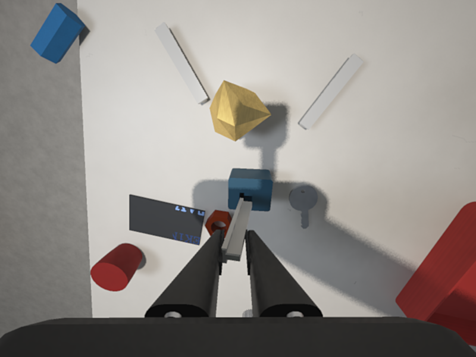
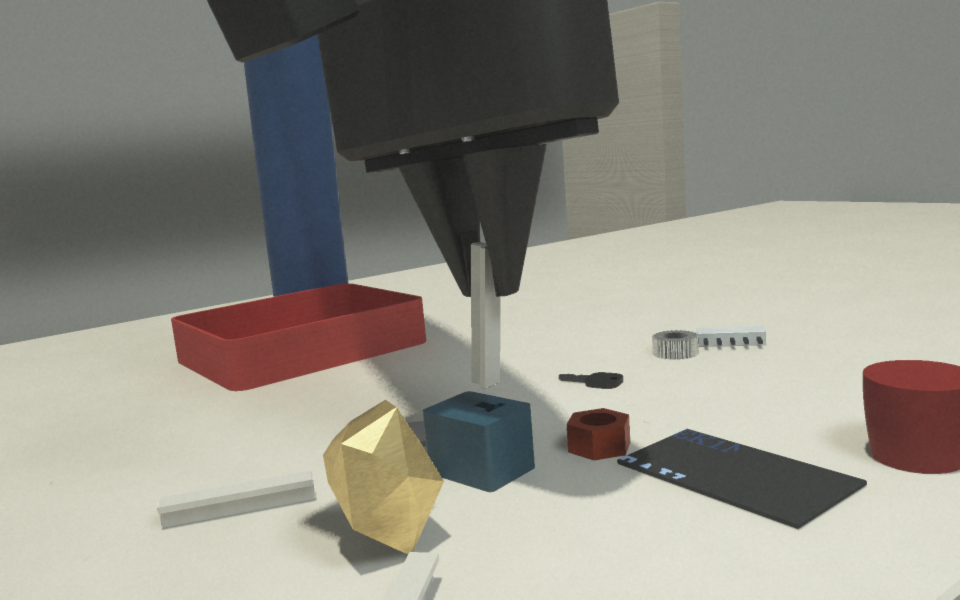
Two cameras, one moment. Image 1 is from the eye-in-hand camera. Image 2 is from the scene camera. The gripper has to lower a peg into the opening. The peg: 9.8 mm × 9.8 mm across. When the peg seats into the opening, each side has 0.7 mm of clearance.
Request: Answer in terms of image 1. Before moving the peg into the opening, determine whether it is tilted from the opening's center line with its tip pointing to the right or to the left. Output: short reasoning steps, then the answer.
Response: Tip at (246, 203)
50 mm back along its center line: (234, 244)
If it were straight, that would be at (243, 245)
The difference has a component of 9.4 px to the left
At about 1.76 px/mm, that's 9.4 / 1.76 = 5.3 mm
Its back end leans asin(5.3 / 50) = 6° that way, so its tip points to the right
Answer: right
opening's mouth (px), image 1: (245, 198)
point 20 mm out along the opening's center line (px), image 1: (245, 210)
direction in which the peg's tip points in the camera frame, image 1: [0.17, -0.34, 0.92]
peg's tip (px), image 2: (483, 383)
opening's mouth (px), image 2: (487, 405)
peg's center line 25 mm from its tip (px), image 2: (483, 327)
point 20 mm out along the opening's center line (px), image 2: (483, 360)
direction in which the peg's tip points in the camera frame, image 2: [0.00, 0.96, 0.27]
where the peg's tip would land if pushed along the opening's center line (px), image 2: (485, 406)
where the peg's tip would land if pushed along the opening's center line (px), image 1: (246, 198)
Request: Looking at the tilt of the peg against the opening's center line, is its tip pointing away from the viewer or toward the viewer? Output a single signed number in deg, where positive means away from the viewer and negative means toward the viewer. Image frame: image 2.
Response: 4
